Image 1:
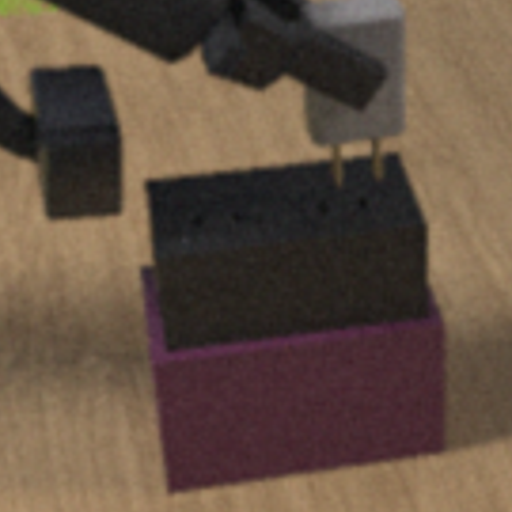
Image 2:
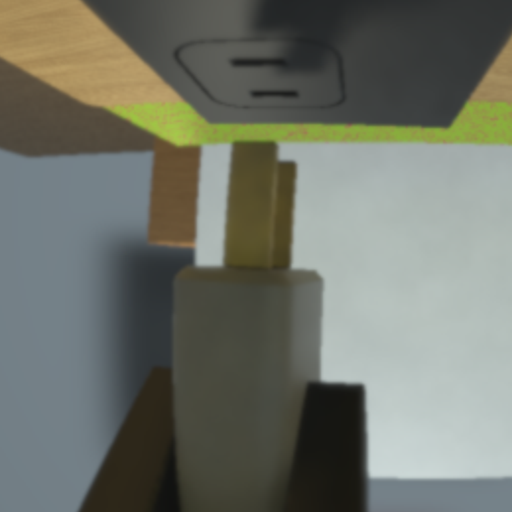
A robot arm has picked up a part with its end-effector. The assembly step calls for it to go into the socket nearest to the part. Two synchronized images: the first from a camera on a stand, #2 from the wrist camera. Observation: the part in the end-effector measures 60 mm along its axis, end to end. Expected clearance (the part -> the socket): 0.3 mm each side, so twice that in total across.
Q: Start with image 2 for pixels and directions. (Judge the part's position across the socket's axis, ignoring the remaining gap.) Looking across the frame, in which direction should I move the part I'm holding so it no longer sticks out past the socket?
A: To the left.
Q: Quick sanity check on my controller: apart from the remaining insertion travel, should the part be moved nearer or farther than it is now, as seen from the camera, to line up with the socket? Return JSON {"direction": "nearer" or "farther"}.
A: {"direction": "nearer"}
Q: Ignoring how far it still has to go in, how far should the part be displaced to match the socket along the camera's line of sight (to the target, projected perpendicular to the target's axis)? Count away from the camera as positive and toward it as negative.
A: -5 mm
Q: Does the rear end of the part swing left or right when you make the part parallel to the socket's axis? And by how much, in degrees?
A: Right, 1°
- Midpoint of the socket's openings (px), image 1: (342, 204)
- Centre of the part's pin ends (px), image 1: (357, 177)
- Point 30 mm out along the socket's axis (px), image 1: (339, 122)
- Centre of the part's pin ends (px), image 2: (267, 151)
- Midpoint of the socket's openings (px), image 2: (266, 79)
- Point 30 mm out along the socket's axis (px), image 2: (255, 295)
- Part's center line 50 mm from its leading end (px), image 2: (258, 482)
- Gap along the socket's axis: 9 mm
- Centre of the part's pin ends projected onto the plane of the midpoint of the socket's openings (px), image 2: (272, 90)
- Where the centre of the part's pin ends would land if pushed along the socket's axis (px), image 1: (357, 203)
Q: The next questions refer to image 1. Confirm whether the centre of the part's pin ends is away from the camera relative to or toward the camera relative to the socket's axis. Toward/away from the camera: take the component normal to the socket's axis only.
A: Away
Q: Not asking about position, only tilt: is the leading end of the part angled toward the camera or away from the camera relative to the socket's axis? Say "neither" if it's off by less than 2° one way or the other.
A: neither
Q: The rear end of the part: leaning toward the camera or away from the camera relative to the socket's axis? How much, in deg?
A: Toward, 1°
